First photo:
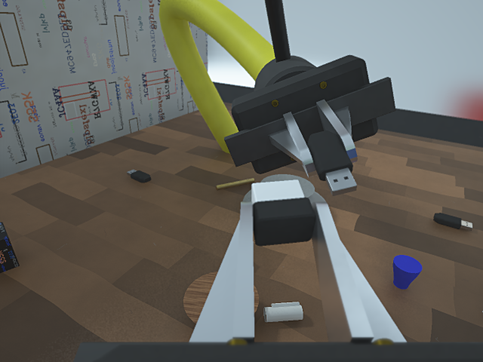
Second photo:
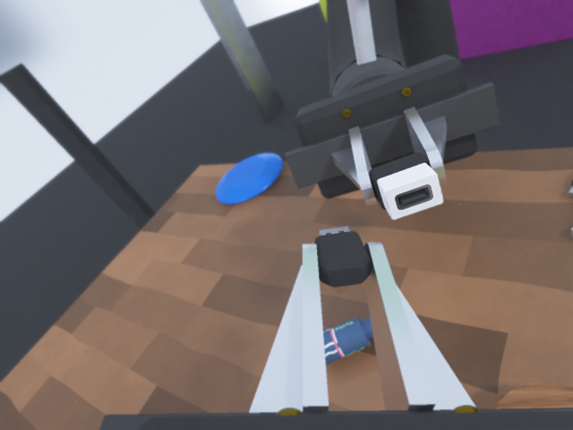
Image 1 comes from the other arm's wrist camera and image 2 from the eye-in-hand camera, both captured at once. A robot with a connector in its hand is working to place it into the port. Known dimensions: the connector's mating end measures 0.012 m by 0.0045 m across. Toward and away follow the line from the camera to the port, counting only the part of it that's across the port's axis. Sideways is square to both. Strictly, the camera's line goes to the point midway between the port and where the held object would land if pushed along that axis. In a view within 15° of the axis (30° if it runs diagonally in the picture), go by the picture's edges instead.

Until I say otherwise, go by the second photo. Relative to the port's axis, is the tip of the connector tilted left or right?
Left

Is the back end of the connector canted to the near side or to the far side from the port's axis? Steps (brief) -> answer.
If it were straight, the connector would be seen about 29° from end-on
It's seen about 21° from end-on
Its back end leans 29 - 21 = 8° to the near side, so its tip points to the far side
Answer: Near side

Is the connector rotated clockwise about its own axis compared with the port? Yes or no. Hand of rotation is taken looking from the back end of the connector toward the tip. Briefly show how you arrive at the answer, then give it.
Across its tip, its midline runs from (320, 235) to (348, 231)
Matched to the port, that would run from (320, 237) to (348, 228)
So it's rolled about 12° clockwise
Answer: Yes

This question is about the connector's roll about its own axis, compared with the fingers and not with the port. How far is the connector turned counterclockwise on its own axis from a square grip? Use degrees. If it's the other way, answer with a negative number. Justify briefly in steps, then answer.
Across its tip, its midline runs from (320, 235) to (348, 231)
Square in the fingers, that would run from (319, 233) to (348, 232)
So it's rolled about 7° counterclockwise
Answer: 7

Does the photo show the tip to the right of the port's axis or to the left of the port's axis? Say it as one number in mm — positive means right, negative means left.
-35.0

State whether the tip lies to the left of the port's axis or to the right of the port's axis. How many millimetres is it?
Left, 35.0 mm

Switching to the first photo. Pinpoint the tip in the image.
(344, 191)

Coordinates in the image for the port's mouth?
(274, 192)

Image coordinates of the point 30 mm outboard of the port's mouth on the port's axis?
(264, 154)

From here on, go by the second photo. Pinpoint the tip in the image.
(334, 233)

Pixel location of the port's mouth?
(413, 197)

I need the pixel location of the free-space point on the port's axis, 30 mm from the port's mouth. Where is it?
(440, 232)

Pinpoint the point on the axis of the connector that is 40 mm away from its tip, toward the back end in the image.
(346, 276)

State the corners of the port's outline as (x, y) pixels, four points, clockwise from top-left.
(397, 197), (428, 186), (430, 197), (400, 207)

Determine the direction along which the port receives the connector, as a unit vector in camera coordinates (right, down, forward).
[-0.01, -0.44, 0.90]

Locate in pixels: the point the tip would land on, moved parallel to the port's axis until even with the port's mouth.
(334, 232)

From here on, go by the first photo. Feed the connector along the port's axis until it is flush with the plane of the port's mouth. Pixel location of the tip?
(345, 191)
